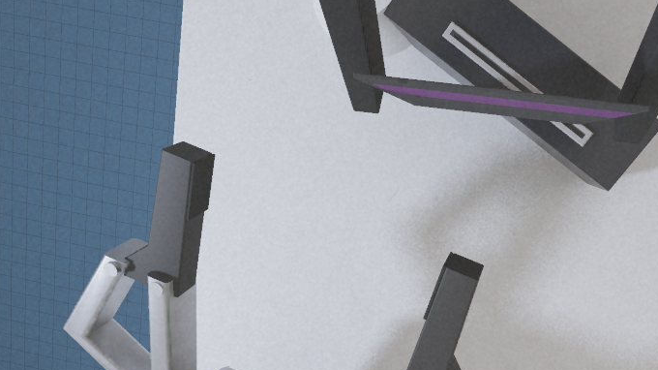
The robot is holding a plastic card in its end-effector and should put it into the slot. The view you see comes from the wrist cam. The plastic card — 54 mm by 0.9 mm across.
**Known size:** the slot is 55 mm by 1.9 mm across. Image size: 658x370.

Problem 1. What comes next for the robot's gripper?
Tilt the plastic card's top 2.3° to the left, pivoting on its tip. Roll it 30.6° clockwise, as seen from its top. Shift the plastic card 7 mm to the right and 9 mm toward the top of the picture. Then push it straight in.
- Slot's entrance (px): (517, 84)
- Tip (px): (496, 113)
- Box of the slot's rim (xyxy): [450, 29, 584, 138]
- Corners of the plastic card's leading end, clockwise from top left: (419, 103), (575, 121), (575, 124), (418, 106)
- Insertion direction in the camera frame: [0.11, -0.20, 0.97]
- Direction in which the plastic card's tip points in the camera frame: [0.07, -0.23, 0.97]
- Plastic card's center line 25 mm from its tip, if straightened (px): (493, 107)
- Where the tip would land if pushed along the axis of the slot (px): (497, 114)
